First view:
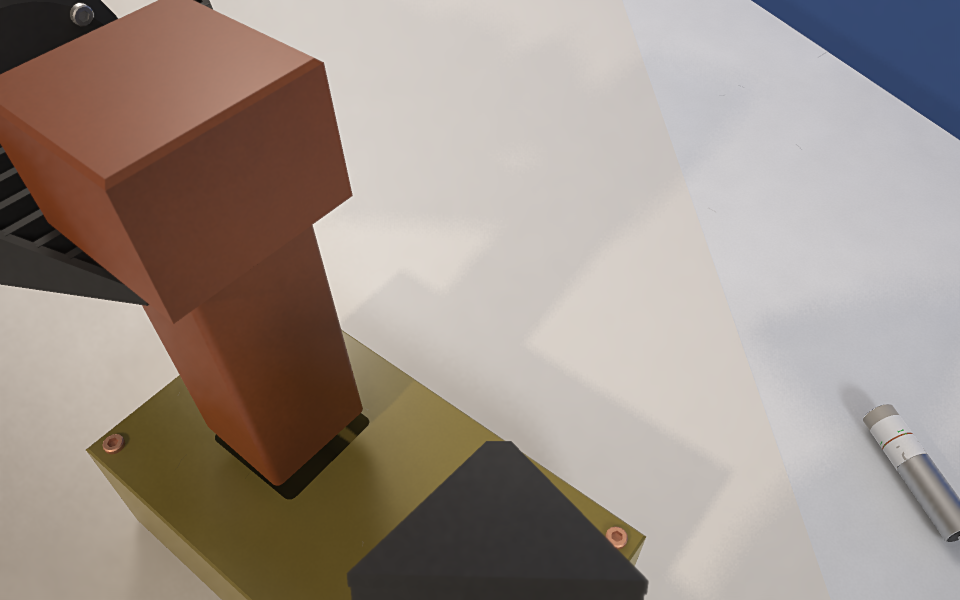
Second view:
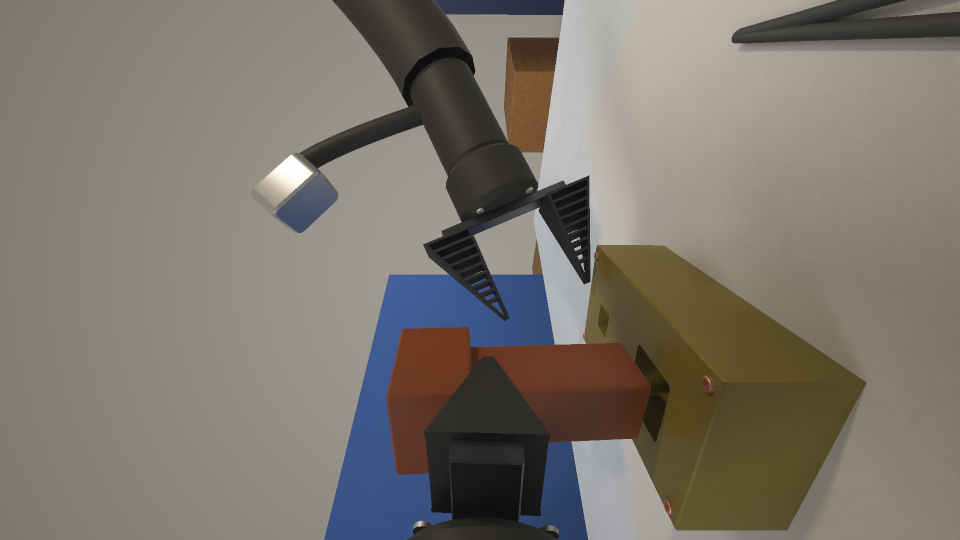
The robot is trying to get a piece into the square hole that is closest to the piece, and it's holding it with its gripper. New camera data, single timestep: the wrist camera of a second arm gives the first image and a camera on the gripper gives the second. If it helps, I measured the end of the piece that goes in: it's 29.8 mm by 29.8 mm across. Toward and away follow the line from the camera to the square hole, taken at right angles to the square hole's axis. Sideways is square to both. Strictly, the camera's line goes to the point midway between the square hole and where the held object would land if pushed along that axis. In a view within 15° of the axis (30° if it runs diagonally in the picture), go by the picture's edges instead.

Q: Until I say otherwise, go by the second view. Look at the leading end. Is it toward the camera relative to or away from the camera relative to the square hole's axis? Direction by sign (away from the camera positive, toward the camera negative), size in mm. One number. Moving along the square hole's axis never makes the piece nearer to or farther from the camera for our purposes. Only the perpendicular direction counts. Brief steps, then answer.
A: The second view: leading end at x=628, y=388, square hole at x=646, y=391
The first view: leading end at x=285, y=415, square hole at x=292, y=429
Let g be the gap along the axis, d the offset away from the second view's camera, and s the offset downward in the second view
s ≈ -1.0 mm
In the second view it looks 7.5 mm out along the axis: 0.91 g + 0.41 d = 7.5
In the first view it looks -0.7 mm across the axis (right is positive): 0.94 d + 0.35 s = -0.7
Solving: g = 8.4 mm, d = -0.4 mm
Answer: -0.4
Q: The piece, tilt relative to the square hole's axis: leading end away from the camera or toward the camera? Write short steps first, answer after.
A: If it were straight, the piece would be seen about 68° from end-on
It's seen about 65° from end-on
Its tail end leans 68 - 65 = 3° toward the camera, so its leading end points away from the camera
Answer: away
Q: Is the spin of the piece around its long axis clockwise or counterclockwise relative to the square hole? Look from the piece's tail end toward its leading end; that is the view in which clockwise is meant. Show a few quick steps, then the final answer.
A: Across its leading end, its midline runs from x=621, y=413 to x=634, y=362
Matched to the square hole, that would run from x=622, y=414 to x=634, y=361
So it's rolled about 2° clockwise
Answer: clockwise
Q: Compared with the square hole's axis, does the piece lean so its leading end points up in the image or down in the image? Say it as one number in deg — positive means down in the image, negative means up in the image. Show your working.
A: Leading end at x=628, y=388
50 mm back along its center line: x=517, y=392
If it were straight, that would be at x=516, y=388
The difference has a component of 4.2 px down in the image
At about 2.38 px/mm, that's 4.2 / 2.38 = 1.8 mm
Its tail end leans asin(1.8 / 50) = 2° that way, so its leading end points up in the image
Answer: -2
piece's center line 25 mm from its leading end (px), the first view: x=261, y=356
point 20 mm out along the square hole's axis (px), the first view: x=278, y=387
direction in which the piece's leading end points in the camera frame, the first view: [0.05, 0.67, 0.74]
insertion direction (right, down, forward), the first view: [-0.01, 0.65, 0.76]
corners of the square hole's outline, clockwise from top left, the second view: x=638, y=342, x=670, y=387, x=655, y=444, x=627, y=393
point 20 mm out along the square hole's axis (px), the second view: x=602, y=390
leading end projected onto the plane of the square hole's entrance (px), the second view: x=646, y=388
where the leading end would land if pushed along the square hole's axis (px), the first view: x=290, y=432
